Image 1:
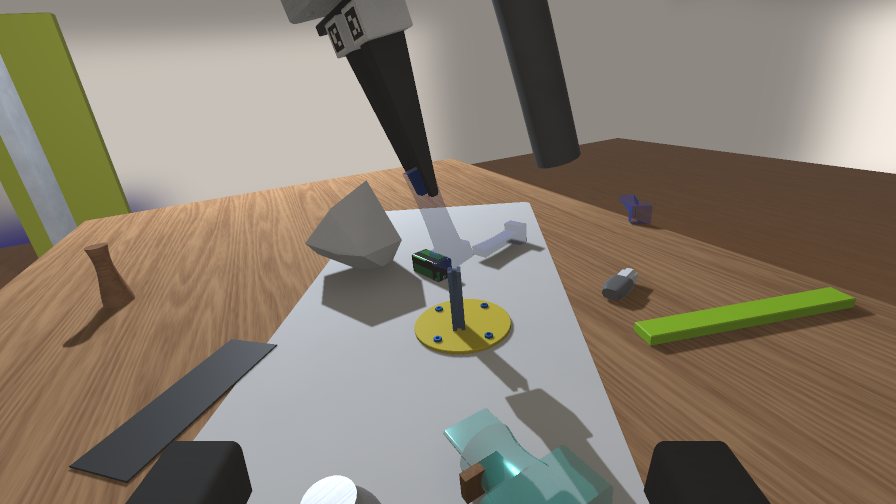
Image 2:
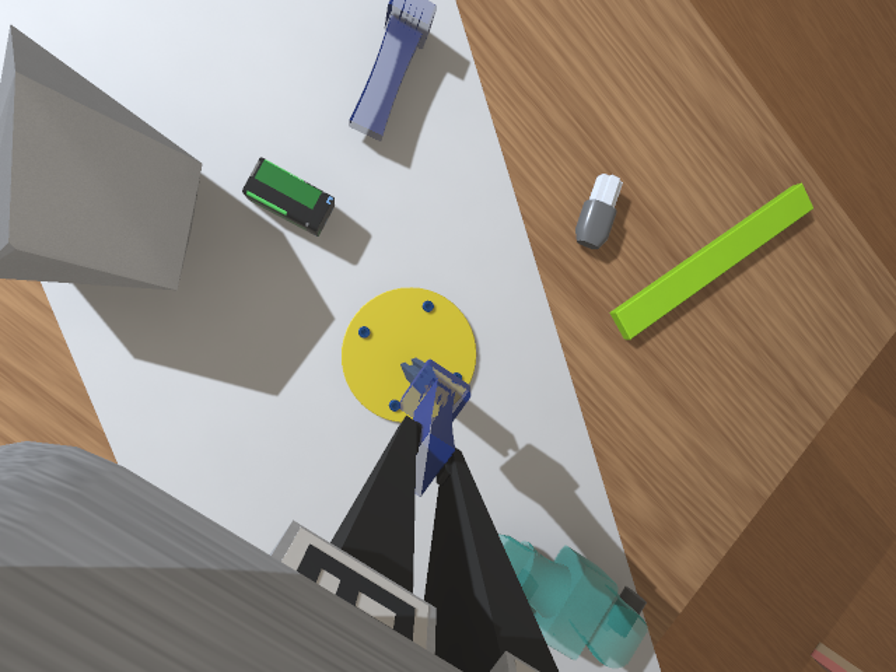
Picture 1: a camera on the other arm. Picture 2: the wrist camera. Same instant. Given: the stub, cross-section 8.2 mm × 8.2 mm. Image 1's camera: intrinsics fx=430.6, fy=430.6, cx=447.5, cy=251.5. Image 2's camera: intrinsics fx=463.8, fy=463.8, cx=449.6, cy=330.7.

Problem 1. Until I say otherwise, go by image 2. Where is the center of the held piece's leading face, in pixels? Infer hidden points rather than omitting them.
(436,392)
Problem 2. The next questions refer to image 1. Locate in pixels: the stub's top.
(453,269)
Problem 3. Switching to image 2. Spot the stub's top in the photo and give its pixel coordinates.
(426,380)
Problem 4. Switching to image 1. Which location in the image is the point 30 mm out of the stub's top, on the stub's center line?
(449,224)
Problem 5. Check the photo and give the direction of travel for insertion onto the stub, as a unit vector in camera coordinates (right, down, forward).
[0.09, 0.92, 0.39]
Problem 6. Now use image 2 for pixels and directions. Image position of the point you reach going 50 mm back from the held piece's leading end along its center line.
(427,446)
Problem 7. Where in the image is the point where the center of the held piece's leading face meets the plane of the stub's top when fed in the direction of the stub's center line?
(432,389)
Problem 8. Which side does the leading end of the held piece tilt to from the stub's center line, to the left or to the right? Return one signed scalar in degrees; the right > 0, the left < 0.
13.7
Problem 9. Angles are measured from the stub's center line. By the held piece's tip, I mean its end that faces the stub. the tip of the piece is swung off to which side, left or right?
right
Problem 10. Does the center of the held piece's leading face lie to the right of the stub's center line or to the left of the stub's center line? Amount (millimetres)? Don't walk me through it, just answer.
right, 2.2 mm
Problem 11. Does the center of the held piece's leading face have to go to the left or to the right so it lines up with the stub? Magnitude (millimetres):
left, 2.2 mm
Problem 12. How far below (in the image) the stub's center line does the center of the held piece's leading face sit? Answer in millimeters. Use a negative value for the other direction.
3.5
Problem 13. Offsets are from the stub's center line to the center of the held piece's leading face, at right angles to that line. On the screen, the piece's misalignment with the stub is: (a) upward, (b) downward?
(b) downward
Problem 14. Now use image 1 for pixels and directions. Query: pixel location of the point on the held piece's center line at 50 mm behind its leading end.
(423,186)
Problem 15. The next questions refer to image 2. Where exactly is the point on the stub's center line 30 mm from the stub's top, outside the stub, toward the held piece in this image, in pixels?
(442,393)
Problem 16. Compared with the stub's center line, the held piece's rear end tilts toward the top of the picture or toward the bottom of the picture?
down
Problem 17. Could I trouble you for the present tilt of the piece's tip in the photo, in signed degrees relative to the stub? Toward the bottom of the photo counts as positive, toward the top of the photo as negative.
-7.3°
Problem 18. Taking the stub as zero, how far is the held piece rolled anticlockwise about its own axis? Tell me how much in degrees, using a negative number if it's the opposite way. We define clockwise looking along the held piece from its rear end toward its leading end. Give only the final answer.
34.6
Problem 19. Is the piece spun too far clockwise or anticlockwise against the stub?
anticlockwise
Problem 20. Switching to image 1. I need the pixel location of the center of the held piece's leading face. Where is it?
(454,260)
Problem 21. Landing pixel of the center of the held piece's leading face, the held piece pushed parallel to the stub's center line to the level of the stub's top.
(455,272)
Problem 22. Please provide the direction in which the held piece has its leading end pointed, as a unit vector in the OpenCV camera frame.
[0.35, 0.85, 0.39]
